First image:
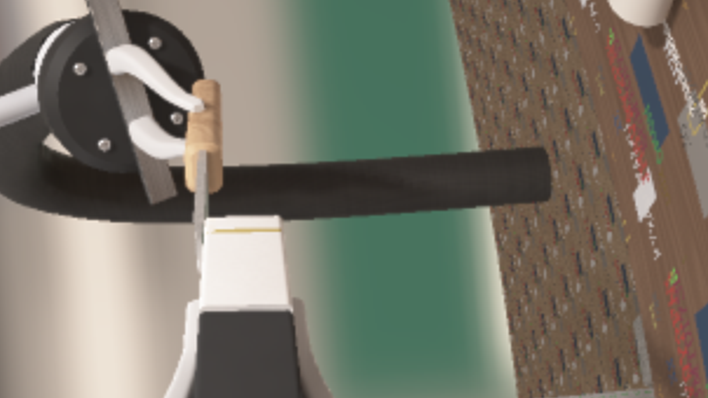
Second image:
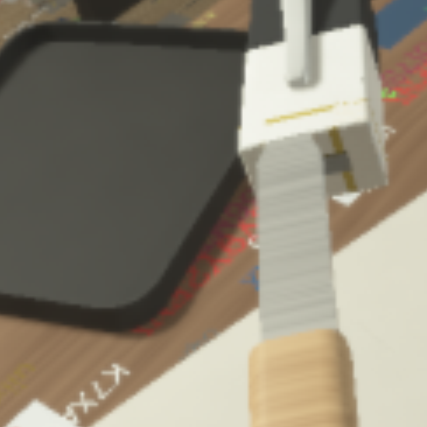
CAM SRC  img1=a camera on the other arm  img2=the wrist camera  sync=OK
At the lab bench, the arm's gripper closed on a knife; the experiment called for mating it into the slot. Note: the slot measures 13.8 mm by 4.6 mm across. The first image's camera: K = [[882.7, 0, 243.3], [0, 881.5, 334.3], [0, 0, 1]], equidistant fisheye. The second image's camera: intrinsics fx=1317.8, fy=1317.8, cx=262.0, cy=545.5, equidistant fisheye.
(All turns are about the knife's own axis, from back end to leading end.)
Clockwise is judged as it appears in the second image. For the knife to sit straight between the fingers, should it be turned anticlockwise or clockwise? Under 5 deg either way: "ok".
Clockwise
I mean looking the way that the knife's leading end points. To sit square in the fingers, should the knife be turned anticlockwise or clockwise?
Clockwise
